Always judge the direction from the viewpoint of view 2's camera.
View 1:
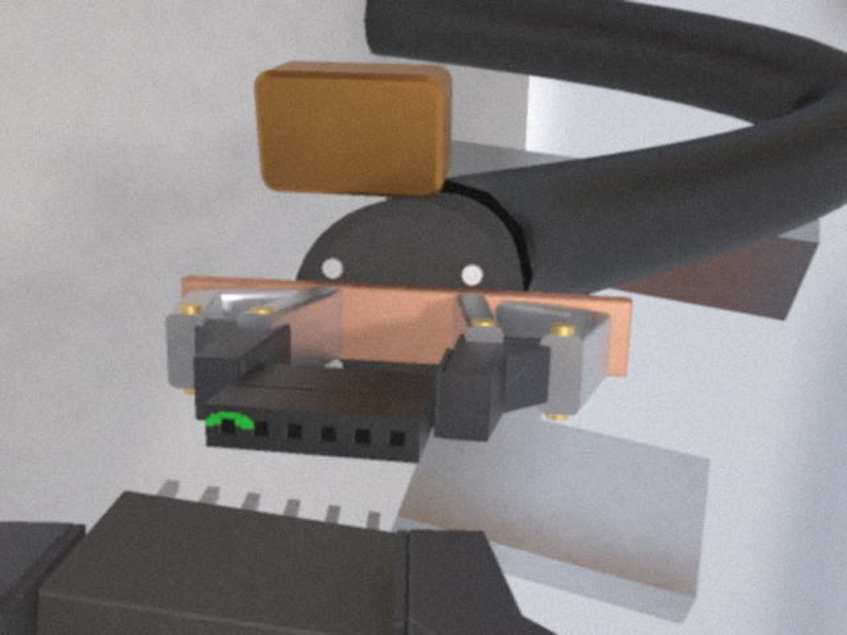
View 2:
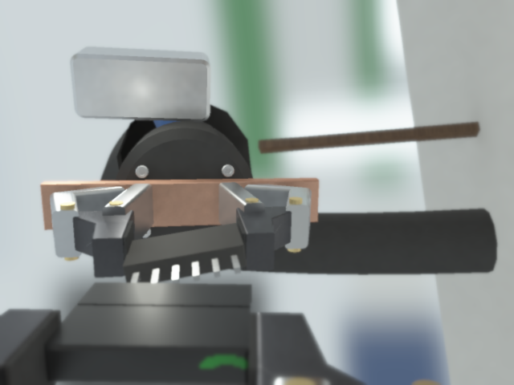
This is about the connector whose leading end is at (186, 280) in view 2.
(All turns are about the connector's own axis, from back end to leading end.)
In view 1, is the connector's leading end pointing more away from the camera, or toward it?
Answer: away

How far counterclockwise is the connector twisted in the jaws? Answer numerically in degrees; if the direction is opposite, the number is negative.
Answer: 8

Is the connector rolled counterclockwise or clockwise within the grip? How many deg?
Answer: counterclockwise, 8°
